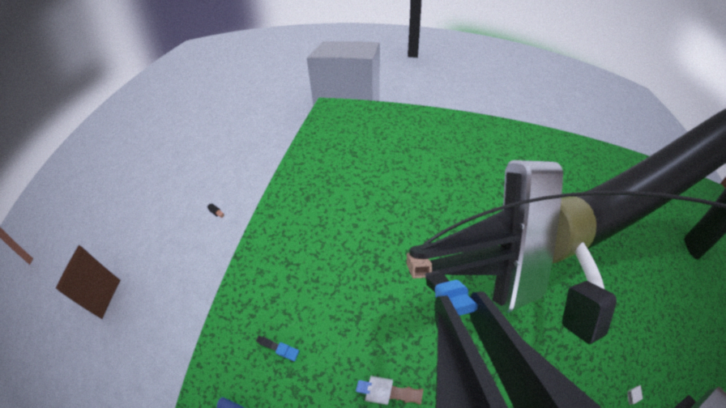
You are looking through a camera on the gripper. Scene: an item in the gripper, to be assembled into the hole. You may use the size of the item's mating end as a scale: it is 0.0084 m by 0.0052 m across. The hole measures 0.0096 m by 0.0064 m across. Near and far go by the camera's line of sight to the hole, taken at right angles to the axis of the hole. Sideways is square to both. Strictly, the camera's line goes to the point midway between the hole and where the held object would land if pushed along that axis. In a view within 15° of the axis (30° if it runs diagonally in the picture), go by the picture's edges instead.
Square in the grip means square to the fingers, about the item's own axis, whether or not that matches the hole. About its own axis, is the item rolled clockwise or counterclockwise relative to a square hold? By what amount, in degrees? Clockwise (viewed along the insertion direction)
Counterclockwise, 7°
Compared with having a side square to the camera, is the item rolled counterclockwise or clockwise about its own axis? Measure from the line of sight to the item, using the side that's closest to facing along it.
Clockwise
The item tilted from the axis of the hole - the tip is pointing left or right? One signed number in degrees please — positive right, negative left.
-6
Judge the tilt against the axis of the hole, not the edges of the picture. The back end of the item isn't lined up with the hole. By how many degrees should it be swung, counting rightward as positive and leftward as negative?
-6°
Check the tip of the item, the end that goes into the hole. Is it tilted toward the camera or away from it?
Away from it
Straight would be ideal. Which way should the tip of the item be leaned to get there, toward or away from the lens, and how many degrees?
Toward the lens, 4°
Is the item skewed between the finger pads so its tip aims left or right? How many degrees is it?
Left, 4°
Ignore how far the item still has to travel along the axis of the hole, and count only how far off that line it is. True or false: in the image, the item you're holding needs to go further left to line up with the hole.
True
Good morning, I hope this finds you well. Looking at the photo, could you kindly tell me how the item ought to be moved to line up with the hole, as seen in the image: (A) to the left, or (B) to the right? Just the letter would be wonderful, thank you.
A
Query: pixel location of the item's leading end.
(431, 275)
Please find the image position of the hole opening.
(422, 271)
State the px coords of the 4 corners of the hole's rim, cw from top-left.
(415, 267), (429, 266), (429, 275), (415, 276)
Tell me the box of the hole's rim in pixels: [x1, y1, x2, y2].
[415, 266, 429, 276]
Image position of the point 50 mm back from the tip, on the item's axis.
(463, 309)
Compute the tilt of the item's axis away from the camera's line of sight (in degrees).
26°
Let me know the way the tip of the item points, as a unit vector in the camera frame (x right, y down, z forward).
[-0.08, -0.08, 0.99]
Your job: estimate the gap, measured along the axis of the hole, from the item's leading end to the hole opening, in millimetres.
12.5 mm
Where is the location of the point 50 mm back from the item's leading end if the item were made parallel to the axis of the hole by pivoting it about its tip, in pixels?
(457, 319)
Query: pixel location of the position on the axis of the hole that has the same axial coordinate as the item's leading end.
(426, 279)
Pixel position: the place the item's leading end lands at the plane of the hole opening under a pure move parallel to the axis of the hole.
(426, 267)
